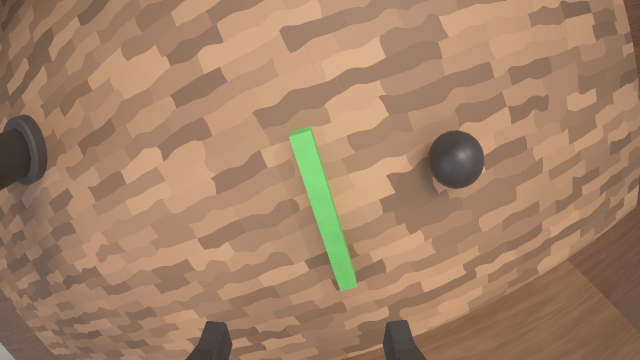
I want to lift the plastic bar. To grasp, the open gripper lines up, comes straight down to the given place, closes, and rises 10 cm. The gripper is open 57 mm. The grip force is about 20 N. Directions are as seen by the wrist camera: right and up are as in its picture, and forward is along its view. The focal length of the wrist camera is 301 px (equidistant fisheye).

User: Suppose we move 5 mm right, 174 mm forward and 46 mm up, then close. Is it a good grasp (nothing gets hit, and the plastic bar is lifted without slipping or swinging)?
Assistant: Yes.

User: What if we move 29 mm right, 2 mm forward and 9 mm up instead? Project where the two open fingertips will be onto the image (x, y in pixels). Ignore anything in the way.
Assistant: (307, 314) and (457, 302)

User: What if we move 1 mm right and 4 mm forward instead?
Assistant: (234, 329) and (384, 328)

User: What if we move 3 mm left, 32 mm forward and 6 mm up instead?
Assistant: (242, 290) and (365, 289)

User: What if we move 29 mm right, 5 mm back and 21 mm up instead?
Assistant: (307, 290) and (468, 278)

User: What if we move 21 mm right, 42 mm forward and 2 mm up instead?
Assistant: (294, 292) and (408, 287)

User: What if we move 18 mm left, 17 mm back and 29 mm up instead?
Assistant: (153, 269) and (337, 275)

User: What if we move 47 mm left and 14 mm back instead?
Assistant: (107, 330) and (247, 353)

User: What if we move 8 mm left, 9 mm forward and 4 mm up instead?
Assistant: (216, 313) and (359, 315)
